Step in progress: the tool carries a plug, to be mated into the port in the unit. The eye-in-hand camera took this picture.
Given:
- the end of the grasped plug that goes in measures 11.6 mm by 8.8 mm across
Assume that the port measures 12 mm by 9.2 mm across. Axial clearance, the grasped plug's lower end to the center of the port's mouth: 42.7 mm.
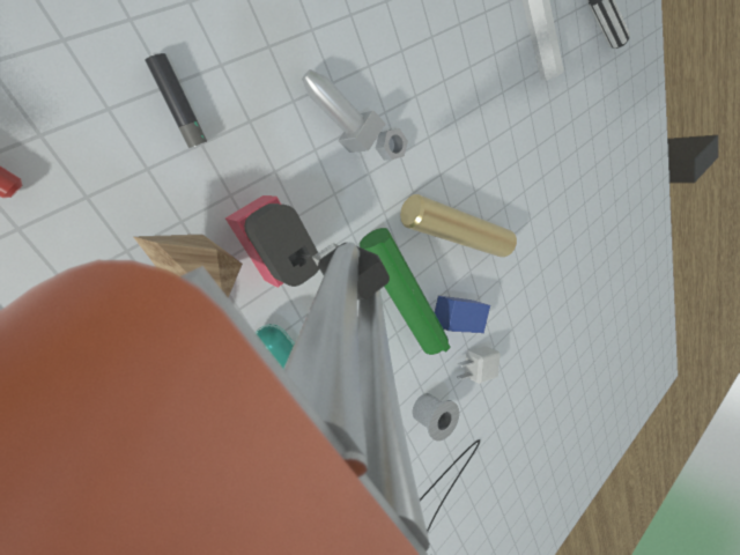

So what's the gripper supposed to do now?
Tilt the plug's tail end 5° toward the top of the picture and 6° further from the camera, pivoting on its tip. Twist it 3° clockwise, as seen from its tail end. Move the plug 4 mm toward the bottom of the picture and 9 mm further from the camera. Then guide it straight in.
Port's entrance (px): (299, 256)
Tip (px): (325, 255)
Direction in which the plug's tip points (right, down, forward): [-0.45, -0.24, 0.86]
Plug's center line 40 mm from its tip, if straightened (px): (376, 270)
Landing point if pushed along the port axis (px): (287, 244)
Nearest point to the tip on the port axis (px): (338, 269)
